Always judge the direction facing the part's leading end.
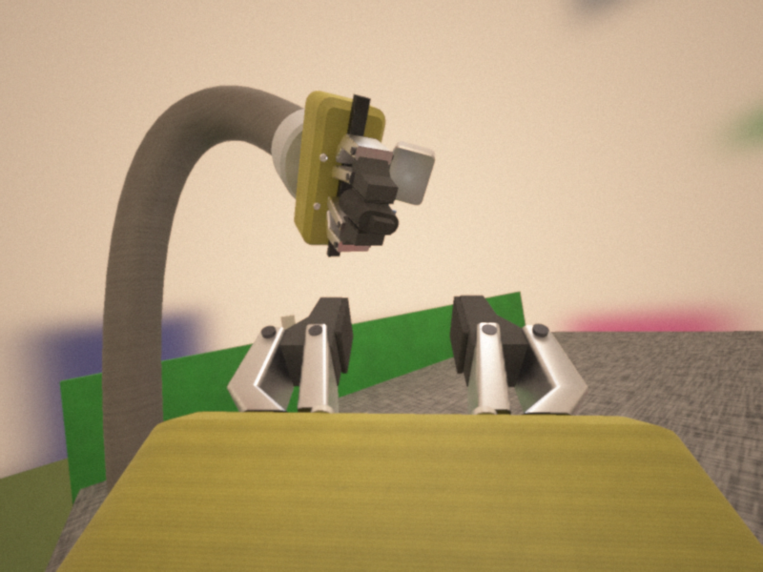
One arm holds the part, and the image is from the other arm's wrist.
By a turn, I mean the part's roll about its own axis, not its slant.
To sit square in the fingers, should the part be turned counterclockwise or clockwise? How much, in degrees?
6 degrees counterclockwise

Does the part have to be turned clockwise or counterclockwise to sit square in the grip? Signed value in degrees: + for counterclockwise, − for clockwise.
6

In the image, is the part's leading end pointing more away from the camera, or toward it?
toward
